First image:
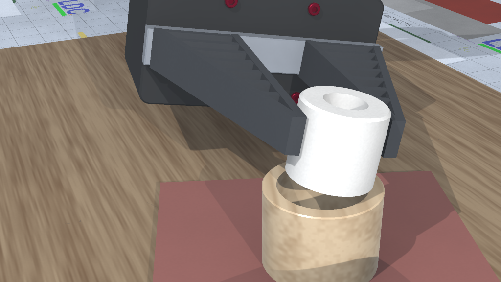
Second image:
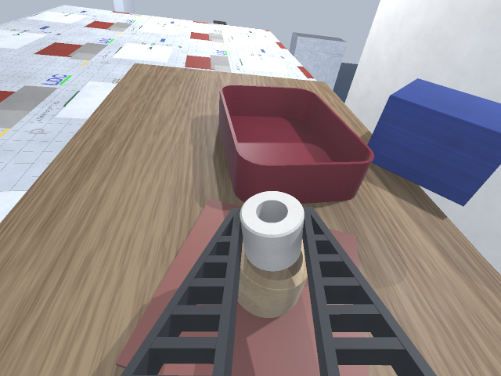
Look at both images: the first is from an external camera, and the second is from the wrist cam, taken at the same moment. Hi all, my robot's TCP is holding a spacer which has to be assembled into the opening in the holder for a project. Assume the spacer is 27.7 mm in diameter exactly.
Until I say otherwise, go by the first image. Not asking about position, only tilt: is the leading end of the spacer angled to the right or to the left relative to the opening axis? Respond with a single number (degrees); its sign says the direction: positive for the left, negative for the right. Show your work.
Leading end at [329, 175]
20 mm back along its center line: [342, 115]
If it were straight, that would be at [332, 116]
The difference has a component of 10.5 px to the right
At about 3.38 px/mm, that's 10.5 / 3.38 = 3.1 mm
Its top leans asin(3.1 / 20) = 9° that way, so its leading end points to the left
Final answer: 9
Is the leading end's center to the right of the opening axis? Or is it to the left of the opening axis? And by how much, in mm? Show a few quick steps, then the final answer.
Leading end at [329, 175], opening at [322, 184]
Gap along the axis ≈ 4.0 mm
Pushed straight in, it lands at [328, 186]
Its miss has a component of 6.0 px to the right
Scale that way ≈ 3.22 px/mm
Offset = 6.0 / 3.22 = 1.9 mm
Final answer: right, 1.9 mm
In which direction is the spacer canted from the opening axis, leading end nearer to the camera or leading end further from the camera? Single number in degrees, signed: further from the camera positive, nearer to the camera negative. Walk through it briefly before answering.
If it were straight, the spacer would be seen about 61° from end-on
It's seen about 66° from end-on
Its top leans 66 - 61 = 5° further from the camera, so its leading end points nearer to the camera
Final answer: -5
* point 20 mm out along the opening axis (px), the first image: [325, 127]
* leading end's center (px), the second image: [272, 246]
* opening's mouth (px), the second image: [274, 253]
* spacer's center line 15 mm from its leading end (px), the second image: [272, 225]
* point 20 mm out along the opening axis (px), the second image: [281, 226]
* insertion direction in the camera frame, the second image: [-0.13, 0.76, 0.63]
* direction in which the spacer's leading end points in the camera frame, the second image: [0.04, 0.76, 0.65]
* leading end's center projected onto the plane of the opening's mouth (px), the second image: [271, 251]
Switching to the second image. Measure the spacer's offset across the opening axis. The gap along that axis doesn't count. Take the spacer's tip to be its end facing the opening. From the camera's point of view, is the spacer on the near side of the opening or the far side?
The far side.
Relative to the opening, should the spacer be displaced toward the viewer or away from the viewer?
Toward the viewer
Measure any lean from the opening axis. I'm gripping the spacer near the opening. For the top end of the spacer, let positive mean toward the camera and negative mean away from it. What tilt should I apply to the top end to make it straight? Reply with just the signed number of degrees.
-3
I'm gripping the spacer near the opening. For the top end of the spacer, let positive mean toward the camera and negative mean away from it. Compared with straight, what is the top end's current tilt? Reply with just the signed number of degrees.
3
